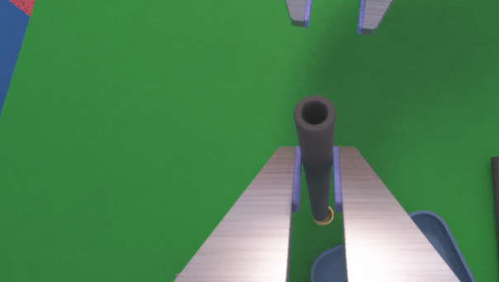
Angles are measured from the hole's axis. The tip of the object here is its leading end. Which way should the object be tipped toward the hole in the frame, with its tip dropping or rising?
rising
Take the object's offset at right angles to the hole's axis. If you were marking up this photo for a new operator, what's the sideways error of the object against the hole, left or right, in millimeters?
Left, 3 mm
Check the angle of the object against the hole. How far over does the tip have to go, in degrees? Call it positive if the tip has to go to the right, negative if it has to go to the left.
-2.7°
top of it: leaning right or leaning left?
left
